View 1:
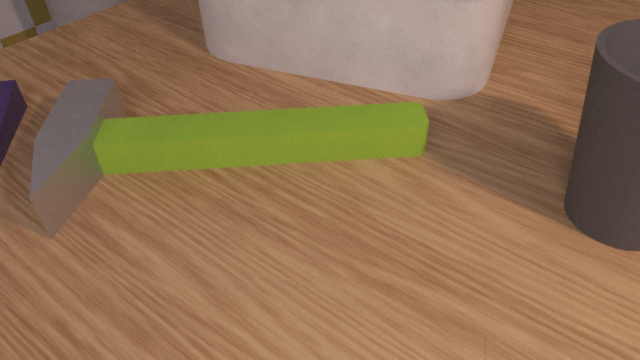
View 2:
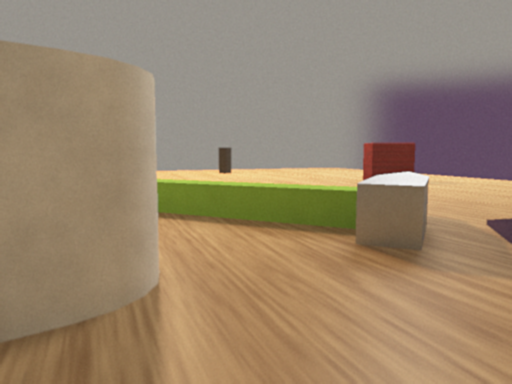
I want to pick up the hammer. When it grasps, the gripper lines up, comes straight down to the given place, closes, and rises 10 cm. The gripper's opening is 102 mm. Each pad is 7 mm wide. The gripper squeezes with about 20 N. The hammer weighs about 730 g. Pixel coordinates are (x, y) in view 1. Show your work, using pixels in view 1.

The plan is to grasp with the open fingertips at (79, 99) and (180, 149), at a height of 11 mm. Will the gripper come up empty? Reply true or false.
Way in: a finger hits the hammer at (173, 136).
Answer: true
